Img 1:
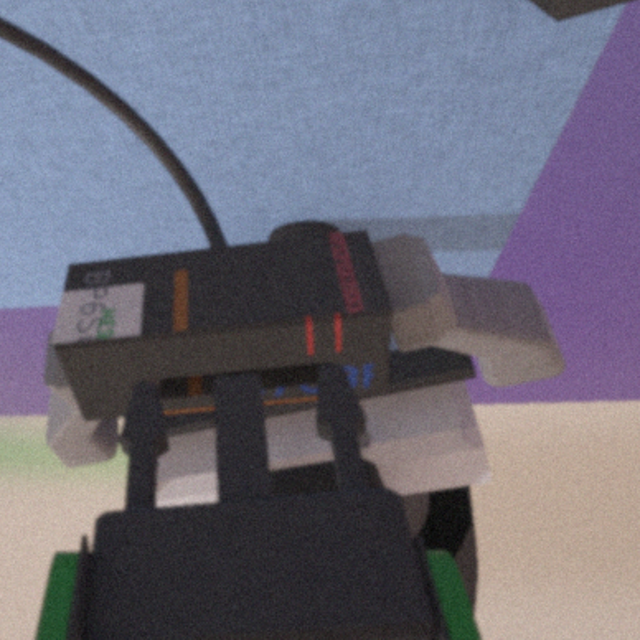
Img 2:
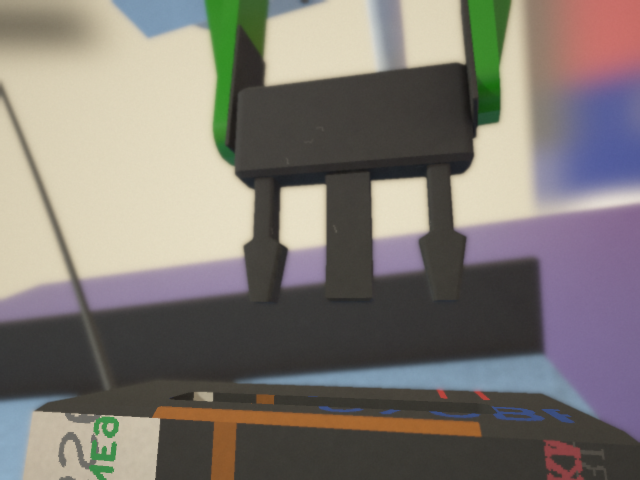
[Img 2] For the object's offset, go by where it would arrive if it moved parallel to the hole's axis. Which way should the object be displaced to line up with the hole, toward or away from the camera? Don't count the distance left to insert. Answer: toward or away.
toward
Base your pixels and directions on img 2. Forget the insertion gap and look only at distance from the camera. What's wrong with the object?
Too far from the camera.
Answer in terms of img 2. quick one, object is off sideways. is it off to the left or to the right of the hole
to the right
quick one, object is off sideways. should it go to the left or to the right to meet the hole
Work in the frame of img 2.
to the left
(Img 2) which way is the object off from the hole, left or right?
right
